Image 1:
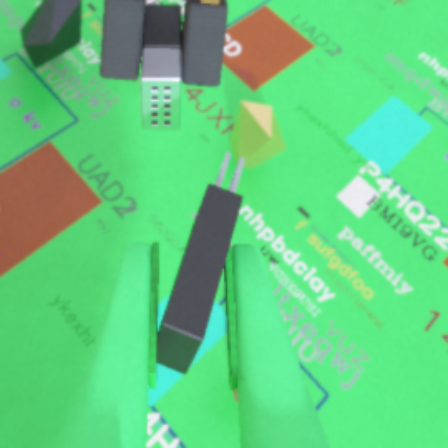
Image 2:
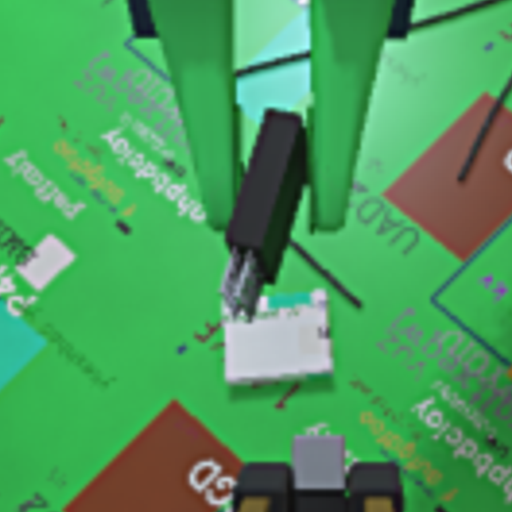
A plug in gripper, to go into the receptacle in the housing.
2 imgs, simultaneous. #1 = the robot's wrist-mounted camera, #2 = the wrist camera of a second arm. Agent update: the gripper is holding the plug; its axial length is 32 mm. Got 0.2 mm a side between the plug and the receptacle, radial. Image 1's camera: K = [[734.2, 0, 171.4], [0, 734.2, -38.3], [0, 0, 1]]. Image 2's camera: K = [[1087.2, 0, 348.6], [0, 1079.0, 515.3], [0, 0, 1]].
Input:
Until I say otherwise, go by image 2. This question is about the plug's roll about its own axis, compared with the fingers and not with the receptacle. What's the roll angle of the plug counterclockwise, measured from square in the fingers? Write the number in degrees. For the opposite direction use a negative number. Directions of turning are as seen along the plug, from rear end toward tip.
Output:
-10
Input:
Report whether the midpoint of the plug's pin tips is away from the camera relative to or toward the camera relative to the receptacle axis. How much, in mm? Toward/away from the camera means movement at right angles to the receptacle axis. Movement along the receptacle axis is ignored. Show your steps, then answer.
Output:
Image 2: tip at (236, 308), receptacle at (316, 444)
Image 1: tip at (229, 172), receptacle at (160, 106)
Let g be the gap along the axis, d the offset away from image 2's camera, and s the offset to the right in image 2
s ≈ -12.4 mm
In image 2 it looks 21.8 mm out along the axis: 0.98 g - 0.21 d - 0.01 s = 21.8
In image 1 it looks 11.1 mm out along the axis: 0.75 g + 0.66 d + 0.01 s = 11.1
Solving: g = 20.7 mm, d = -6.5 mm
=> 6.5 mm toward
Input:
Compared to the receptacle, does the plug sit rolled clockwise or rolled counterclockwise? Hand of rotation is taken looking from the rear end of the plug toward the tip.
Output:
Clockwise
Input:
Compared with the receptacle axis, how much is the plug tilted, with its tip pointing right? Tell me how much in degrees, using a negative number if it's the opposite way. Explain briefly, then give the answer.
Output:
Tip at (236, 308)
30 mm back along its center line: (287, 143)
If it were straight, that would be at (233, 131)
The difference has a component of 54.5 px right
At about 6.17 px/mm, that's 54.5 / 6.17 = 8.8 mm
Its rear end leans asin(8.8 / 30) = 17° that way, so its tip points left
=> -17
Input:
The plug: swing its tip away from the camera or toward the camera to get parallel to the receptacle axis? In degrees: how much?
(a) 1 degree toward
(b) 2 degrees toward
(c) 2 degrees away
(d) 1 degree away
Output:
c
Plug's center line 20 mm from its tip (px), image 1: (197, 276)
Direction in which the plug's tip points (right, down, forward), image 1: [0.30, -0.60, 0.74]
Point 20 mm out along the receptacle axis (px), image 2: (313, 326)
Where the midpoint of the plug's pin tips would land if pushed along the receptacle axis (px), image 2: (238, 436)
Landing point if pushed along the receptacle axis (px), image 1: (223, 84)
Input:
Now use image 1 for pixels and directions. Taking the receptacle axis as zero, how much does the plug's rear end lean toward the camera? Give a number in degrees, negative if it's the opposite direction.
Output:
-2
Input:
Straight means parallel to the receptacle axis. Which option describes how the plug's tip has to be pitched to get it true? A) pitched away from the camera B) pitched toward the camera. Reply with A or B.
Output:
A
